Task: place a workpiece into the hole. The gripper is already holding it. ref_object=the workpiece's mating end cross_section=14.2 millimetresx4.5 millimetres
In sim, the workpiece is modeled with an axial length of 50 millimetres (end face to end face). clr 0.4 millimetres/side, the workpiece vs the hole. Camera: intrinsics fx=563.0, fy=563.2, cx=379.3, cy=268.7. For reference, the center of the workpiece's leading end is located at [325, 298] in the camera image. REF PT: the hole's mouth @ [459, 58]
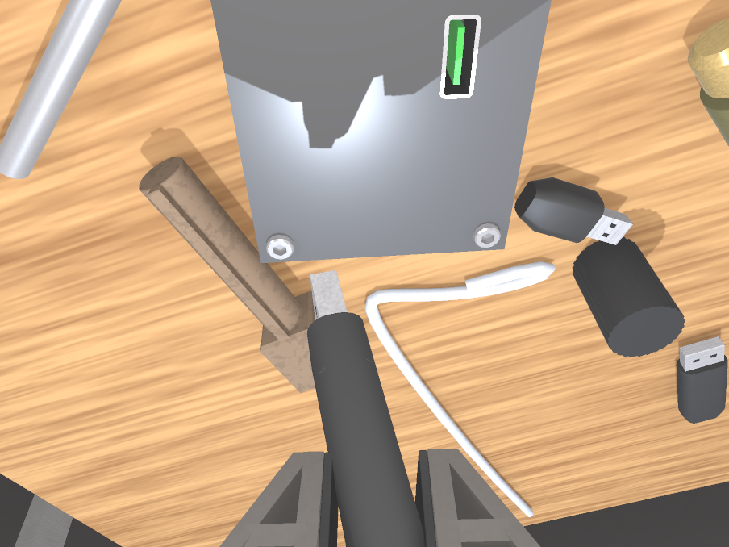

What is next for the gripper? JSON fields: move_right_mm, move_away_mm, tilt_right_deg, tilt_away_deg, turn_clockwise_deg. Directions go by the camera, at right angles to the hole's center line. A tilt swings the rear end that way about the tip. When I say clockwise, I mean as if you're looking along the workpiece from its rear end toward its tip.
{"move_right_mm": 33.2, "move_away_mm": -21.6, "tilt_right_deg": -8, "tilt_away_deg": -6, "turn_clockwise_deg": 0}
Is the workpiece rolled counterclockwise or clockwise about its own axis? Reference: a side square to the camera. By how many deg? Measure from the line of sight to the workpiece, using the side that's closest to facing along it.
clockwise, 5°
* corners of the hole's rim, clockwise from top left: [449, 19], [477, 19], [468, 94], [443, 95]
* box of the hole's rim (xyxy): [443, 19, 477, 95]
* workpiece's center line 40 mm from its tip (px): [379, 526]
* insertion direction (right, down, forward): [-0.08, -0.67, 0.74]
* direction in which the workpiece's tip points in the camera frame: [-0.24, -0.70, 0.67]
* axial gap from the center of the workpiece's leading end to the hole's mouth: 37.5 mm
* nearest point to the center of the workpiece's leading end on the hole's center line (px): [507, 157]
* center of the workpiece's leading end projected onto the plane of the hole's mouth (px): [323, 182]
